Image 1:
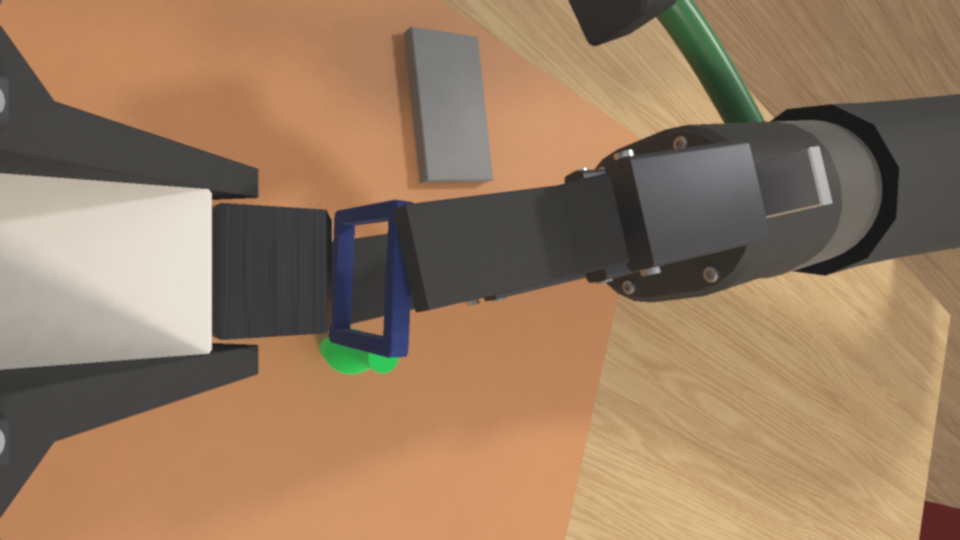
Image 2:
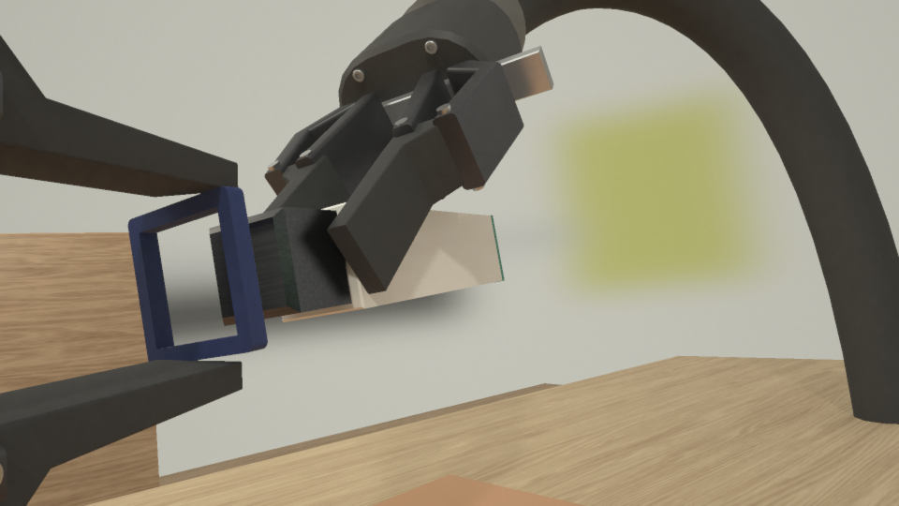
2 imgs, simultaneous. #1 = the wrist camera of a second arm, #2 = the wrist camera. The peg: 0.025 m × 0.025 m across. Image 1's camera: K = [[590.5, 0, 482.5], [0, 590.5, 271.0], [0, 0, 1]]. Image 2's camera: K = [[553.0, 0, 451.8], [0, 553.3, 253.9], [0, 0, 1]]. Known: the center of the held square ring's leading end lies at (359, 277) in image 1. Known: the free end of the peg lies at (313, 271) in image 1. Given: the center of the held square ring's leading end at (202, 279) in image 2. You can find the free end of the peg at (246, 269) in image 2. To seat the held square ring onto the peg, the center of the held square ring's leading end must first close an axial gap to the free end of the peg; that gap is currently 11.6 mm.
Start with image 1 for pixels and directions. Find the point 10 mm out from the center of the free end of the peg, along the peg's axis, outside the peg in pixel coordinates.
(355, 271)
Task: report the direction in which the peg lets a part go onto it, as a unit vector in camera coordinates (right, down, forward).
[-0.80, 0.00, -0.60]
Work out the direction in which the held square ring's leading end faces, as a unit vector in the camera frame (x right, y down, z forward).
[-0.80, -0.05, -0.60]
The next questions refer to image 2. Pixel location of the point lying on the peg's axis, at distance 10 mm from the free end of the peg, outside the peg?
(212, 271)
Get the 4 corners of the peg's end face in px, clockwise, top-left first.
(209, 234), (272, 216), (287, 306), (222, 318)
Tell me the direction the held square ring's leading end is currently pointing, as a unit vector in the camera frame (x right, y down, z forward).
[0.47, -0.04, 0.88]
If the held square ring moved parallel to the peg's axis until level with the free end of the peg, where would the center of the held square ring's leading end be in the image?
(243, 276)
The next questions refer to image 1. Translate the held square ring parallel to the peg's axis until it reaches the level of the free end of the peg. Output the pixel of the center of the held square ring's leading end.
(310, 277)
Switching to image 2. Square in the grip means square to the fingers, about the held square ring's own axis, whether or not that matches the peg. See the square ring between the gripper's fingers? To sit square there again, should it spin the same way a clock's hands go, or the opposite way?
It should spin the same way as a clock's hands, by 8°.
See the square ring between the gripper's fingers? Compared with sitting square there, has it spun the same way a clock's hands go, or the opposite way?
It has spun the opposite way to a clock's hands, by 8°.
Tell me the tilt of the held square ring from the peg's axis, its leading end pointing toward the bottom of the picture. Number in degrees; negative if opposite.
0
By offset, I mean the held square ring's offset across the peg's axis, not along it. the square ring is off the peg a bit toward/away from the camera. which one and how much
away, 1.2 mm
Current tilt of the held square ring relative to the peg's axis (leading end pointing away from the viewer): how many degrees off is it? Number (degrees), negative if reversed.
-3
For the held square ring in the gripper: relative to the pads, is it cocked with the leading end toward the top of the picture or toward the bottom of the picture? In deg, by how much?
up, 3°
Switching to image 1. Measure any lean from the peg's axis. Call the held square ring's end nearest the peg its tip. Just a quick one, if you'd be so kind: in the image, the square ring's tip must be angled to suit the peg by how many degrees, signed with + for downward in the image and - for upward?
+3°
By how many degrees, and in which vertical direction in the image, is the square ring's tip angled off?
3° up
